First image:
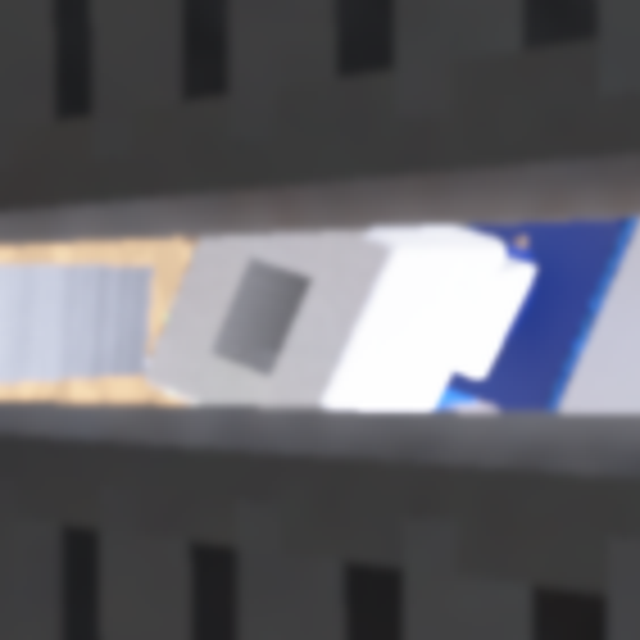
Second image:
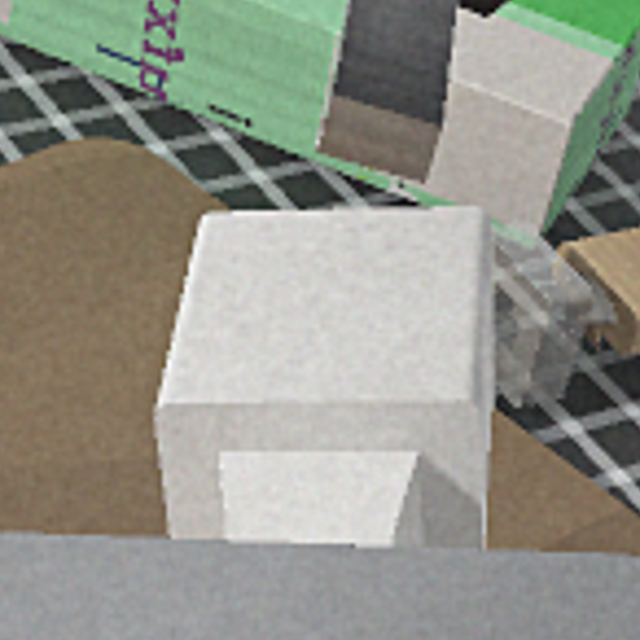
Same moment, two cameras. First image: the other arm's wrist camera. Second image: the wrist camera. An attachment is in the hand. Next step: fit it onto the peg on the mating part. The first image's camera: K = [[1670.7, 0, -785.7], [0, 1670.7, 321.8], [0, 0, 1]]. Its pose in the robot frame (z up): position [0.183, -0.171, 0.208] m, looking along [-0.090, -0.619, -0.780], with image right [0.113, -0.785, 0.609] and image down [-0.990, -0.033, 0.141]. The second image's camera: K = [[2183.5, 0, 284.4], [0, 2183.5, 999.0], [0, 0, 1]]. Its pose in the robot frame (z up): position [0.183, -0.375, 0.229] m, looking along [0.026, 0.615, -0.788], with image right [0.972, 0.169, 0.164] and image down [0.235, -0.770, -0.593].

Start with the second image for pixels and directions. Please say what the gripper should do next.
Roll the attachment 18 deg clockwise, as seen from its back end. Then slide it straight on.

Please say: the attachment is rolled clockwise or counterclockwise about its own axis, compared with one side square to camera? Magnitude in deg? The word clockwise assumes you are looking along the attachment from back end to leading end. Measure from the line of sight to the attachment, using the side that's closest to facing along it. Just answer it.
Counterclockwise, 10 deg
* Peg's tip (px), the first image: [119, 318]
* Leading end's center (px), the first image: [260, 316]
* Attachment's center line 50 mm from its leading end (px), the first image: [567, 302]
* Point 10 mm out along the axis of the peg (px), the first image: [208, 316]
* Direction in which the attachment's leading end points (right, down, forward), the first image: [-0.83, 0.02, -0.56]
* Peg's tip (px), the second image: [379, 139]
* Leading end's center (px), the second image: [350, 312]
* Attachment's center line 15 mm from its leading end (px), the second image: [324, 498]
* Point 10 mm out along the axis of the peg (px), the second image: [364, 236]
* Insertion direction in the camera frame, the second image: [0.10, -0.74, 0.66]
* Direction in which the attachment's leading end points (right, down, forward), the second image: [0.09, -0.74, 0.66]
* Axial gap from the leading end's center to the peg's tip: 16.8 mm
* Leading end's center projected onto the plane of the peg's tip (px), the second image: [376, 142]
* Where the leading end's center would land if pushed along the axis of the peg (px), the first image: [116, 319]

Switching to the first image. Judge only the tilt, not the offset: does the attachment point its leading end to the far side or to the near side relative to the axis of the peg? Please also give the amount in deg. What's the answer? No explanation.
0 deg
